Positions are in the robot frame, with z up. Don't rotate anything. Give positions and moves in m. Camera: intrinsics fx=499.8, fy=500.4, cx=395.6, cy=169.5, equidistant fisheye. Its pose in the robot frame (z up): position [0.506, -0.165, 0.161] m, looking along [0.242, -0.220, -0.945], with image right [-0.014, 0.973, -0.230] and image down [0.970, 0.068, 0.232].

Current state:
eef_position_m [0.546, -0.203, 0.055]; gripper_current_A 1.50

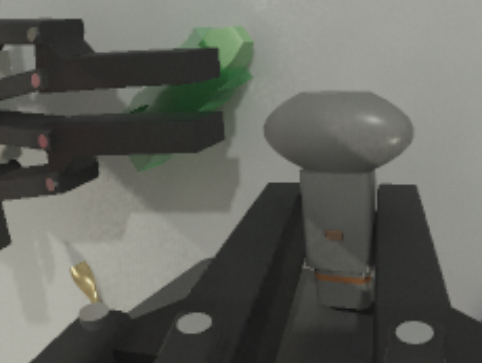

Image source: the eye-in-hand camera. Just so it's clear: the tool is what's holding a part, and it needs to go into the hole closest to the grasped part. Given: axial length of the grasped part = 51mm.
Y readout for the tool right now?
-0.203 m
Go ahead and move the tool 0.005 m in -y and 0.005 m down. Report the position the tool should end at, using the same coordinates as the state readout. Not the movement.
[0.546, -0.208, 0.050]
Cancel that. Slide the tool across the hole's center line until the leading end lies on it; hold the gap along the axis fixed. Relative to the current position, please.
[0.000, 0.002, -0.003]
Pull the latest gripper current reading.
1.50 A
